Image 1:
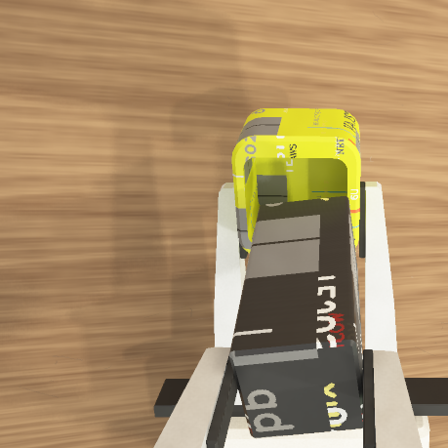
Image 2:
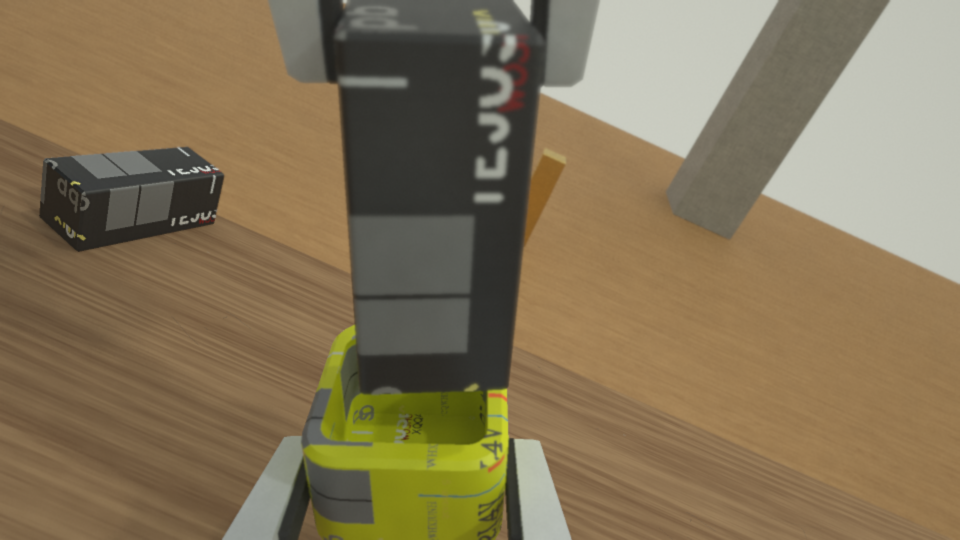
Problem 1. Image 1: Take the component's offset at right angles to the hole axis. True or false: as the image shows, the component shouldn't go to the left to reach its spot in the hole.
False
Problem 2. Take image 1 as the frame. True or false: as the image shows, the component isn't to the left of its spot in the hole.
True
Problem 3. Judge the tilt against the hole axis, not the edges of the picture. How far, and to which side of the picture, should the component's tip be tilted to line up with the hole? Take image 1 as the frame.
2° to the right
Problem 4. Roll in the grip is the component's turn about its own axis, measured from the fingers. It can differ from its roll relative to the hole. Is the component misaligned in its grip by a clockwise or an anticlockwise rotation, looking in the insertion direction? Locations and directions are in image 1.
Anticlockwise
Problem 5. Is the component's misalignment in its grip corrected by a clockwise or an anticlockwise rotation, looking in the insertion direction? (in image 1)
Clockwise
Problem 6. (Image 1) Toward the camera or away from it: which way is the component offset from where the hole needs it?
Away
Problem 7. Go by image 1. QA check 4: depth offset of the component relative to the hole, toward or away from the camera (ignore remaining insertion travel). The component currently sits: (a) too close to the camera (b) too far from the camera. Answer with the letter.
b
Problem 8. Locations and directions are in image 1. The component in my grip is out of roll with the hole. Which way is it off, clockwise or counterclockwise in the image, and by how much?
Counterclockwise, by 7°.
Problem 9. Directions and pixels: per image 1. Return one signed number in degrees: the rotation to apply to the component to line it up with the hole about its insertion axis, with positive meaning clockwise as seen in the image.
7
